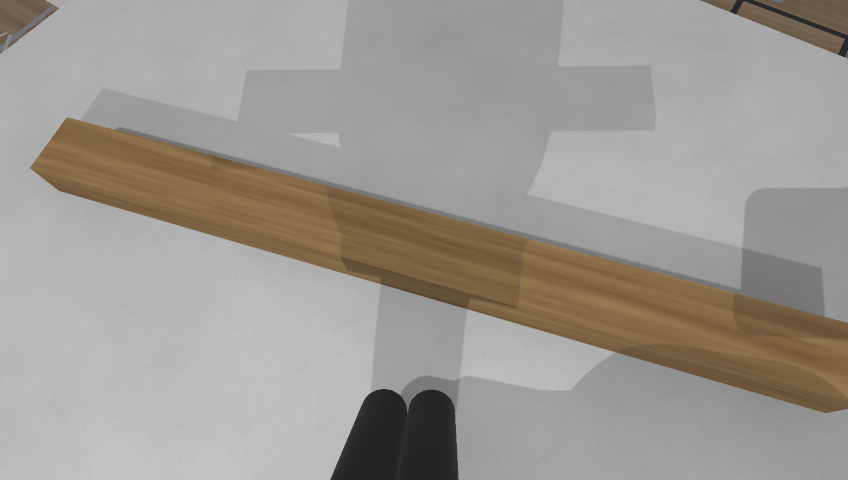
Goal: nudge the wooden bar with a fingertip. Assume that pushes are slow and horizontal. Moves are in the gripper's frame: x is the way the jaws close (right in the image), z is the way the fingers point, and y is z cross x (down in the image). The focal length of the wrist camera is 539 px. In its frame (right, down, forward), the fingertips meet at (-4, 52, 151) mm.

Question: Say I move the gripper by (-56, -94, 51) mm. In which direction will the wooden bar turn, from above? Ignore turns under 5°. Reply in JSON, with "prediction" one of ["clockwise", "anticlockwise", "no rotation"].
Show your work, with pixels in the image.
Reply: The push goes from (408, 426) to (265, 119).
In the image, it goes mostly up.
The center of mass is at (406, 249).
The push's line passes left of the center of mass.
Pushing up, left of the center of mass, turns it clockwise.
Answer: {"prediction": "clockwise"}
